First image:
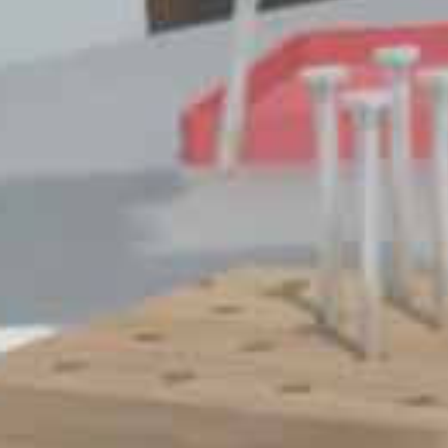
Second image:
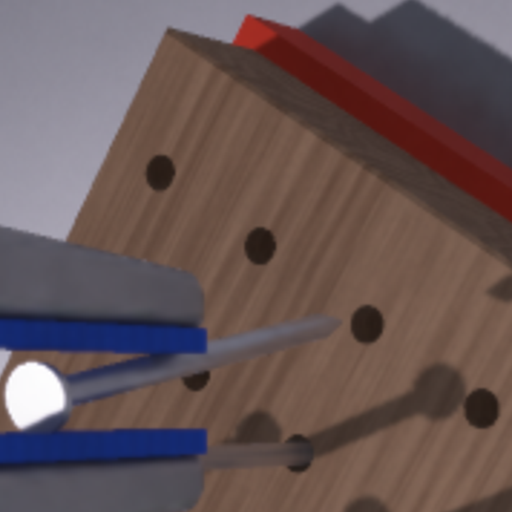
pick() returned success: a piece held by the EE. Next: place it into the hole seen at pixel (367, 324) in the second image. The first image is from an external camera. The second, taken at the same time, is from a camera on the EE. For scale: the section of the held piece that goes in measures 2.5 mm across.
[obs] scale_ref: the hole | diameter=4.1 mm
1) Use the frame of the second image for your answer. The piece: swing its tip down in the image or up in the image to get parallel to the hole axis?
down

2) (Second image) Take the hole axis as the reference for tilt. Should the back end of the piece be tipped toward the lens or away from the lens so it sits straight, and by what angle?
Away from the lens, 2°

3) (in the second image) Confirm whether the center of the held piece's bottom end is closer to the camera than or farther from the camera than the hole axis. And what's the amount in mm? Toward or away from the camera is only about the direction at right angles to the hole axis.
closer, 5.8 mm

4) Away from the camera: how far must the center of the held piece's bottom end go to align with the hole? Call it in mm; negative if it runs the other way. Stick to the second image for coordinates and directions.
5.8

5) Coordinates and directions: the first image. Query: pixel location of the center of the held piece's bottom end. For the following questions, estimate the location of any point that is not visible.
(223, 189)

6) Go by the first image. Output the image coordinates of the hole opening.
(224, 310)

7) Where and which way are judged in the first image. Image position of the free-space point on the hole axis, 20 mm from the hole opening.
(217, 149)

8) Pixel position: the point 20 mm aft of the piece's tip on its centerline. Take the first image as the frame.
(243, 25)

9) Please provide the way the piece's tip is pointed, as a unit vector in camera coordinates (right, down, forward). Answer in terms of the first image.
[-0.08, 0.92, 0.39]

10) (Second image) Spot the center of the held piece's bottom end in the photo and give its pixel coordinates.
(340, 321)

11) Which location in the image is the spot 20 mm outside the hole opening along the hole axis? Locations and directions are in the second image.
(255, 318)

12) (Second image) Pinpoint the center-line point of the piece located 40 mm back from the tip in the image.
(77, 389)

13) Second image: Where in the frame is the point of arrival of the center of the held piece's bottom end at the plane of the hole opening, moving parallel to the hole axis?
(415, 325)

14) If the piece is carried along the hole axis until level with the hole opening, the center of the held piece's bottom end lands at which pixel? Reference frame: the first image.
(228, 300)

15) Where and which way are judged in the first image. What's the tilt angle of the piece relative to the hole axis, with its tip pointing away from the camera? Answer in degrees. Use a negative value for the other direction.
-1

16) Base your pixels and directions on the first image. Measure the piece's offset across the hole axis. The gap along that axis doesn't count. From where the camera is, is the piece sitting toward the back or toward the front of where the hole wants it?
back

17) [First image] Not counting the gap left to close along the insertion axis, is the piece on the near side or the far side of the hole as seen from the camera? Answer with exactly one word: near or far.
far
